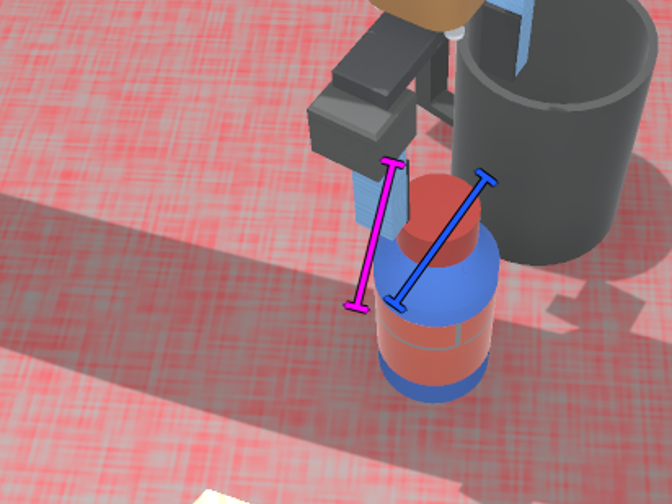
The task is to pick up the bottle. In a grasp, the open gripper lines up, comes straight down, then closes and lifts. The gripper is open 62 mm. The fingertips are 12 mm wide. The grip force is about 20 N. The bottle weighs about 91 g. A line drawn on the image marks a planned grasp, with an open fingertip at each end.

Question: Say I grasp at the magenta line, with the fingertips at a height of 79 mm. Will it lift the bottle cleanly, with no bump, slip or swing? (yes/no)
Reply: no
